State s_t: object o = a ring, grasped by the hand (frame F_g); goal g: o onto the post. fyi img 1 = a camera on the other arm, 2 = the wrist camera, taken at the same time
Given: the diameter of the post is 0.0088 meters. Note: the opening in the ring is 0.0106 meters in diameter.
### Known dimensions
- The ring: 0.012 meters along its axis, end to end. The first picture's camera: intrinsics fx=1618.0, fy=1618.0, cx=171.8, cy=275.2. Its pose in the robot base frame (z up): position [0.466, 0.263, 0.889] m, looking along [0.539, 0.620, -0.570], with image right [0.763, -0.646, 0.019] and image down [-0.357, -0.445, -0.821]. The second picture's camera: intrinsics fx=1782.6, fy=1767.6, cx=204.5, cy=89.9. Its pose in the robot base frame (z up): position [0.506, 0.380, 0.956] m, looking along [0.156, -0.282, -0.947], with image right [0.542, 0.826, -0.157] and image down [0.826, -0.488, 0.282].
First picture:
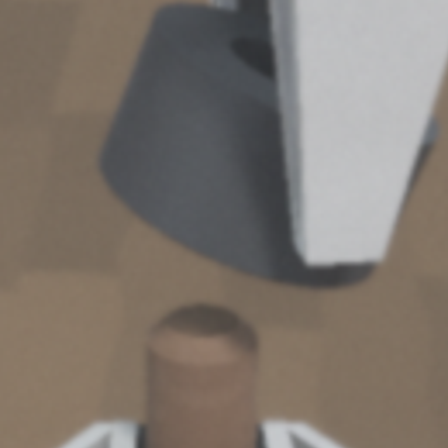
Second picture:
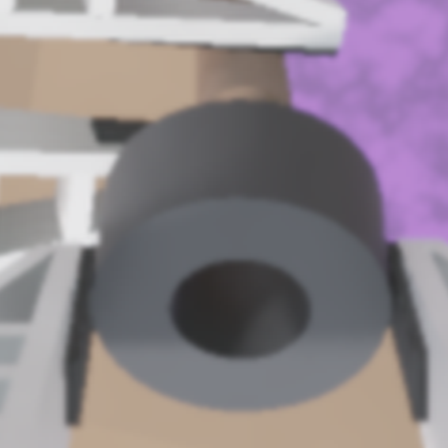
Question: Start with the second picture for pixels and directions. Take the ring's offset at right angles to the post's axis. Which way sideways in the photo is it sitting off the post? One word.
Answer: left

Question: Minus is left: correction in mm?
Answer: 0.8 mm

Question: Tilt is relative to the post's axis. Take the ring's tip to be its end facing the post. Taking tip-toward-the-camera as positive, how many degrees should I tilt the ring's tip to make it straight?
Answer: -21 degrees

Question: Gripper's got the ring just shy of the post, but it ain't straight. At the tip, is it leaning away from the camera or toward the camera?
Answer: Toward

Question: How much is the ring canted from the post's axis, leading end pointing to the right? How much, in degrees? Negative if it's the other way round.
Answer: 3

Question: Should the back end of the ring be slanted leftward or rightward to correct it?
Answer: It should be slanted rightward.

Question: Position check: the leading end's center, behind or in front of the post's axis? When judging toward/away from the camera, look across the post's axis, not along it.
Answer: behind

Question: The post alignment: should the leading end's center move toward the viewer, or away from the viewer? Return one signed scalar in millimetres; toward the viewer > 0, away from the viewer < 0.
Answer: 2.4

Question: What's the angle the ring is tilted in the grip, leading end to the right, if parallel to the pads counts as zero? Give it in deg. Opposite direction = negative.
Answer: 2

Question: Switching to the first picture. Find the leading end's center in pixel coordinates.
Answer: (236, 211)

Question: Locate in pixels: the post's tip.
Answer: (202, 320)

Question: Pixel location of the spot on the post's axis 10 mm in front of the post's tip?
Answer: (203, 202)

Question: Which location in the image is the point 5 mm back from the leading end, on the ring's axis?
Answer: (261, 153)

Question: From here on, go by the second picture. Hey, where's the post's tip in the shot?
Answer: (247, 141)

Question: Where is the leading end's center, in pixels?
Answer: (242, 206)

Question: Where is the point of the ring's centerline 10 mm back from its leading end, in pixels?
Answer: (240, 293)

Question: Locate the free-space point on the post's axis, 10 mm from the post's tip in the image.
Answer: (250, 180)

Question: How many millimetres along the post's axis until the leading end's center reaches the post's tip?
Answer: 9.4 mm

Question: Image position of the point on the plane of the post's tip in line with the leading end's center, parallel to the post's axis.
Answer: (240, 167)

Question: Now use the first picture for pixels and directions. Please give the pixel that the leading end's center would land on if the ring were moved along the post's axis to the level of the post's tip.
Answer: (234, 322)
